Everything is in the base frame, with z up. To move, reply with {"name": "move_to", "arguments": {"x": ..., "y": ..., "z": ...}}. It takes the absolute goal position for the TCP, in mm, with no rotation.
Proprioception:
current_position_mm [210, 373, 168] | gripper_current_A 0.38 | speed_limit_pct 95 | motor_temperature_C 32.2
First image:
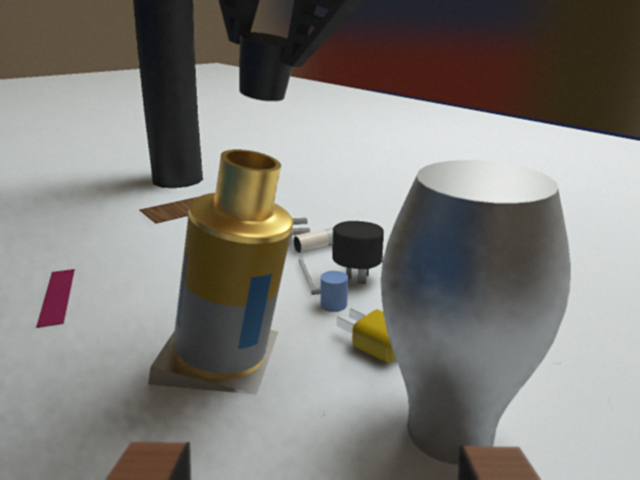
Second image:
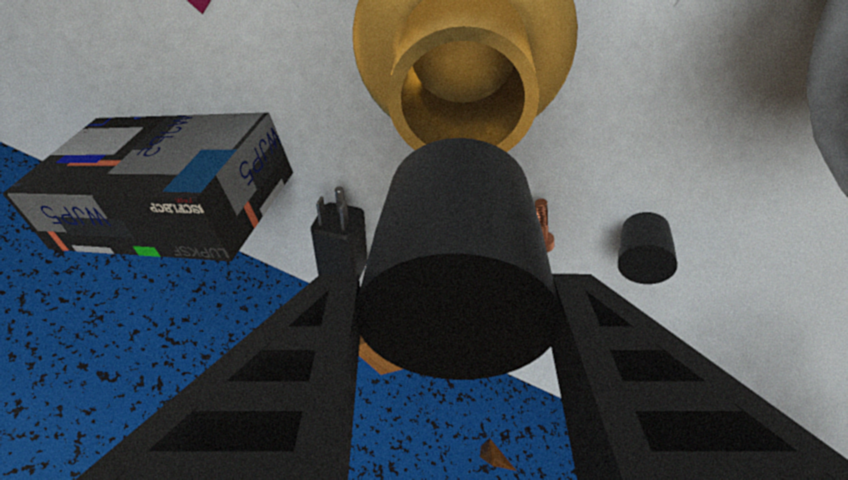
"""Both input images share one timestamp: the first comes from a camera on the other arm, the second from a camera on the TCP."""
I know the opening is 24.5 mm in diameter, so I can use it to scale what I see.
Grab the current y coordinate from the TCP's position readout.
373

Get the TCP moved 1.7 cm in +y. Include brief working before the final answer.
Now at [210, 373, 168]
Move by [0, 17, 0]
x: 210 + 0 = 210
y: 373 + 17 = 390
z: 168 + 0 = 168
=> {"name": "move_to", "arguments": {"x": 210, "y": 390, "z": 168}}
